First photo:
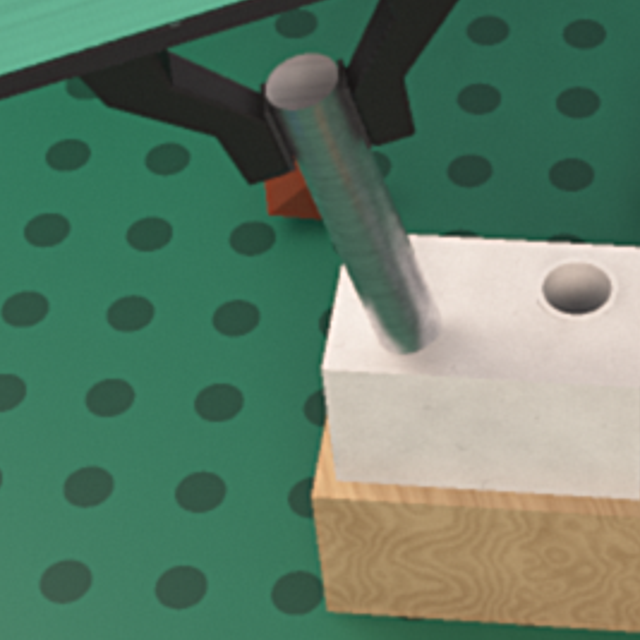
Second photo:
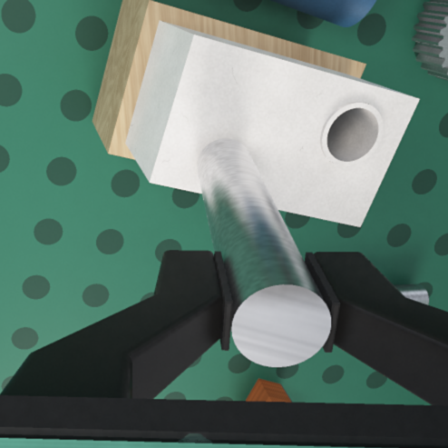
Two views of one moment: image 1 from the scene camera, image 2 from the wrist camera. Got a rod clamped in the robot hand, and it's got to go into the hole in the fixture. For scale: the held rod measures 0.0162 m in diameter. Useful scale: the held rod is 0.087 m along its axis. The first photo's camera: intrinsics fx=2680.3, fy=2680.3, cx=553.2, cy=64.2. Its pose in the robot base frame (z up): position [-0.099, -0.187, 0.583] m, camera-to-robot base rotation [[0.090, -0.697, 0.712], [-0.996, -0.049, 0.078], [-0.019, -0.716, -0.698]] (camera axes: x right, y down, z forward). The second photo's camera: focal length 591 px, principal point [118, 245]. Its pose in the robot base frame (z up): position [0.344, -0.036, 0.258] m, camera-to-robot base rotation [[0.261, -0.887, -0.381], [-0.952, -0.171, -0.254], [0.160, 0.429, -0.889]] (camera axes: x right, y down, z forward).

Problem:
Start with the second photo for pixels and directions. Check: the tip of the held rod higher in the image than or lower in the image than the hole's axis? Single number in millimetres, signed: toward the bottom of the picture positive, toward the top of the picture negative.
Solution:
6.5
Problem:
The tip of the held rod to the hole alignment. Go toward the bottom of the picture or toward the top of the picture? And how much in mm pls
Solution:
Up, 6.5 mm
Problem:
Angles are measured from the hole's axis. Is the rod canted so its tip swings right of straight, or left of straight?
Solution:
Right
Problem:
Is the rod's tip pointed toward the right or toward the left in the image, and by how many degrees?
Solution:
Toward the right, 12°
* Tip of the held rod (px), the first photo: [409, 326]
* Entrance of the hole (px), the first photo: [577, 288]
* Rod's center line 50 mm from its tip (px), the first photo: [350, 191]
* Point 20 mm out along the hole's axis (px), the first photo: [575, 232]
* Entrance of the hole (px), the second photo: [352, 135]
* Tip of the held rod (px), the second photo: [224, 165]
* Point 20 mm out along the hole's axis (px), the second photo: [389, 154]
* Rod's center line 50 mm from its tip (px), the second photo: [248, 234]
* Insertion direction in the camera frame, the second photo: [-0.16, -0.43, 0.89]
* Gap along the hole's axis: 2.7 mm
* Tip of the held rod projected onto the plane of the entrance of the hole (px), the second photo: [221, 162]
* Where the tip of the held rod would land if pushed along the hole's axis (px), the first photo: [409, 334]
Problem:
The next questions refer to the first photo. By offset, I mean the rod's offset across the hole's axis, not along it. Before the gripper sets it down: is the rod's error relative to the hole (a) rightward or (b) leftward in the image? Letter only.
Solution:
b
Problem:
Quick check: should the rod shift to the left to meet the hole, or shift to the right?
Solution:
It should shift to the right.
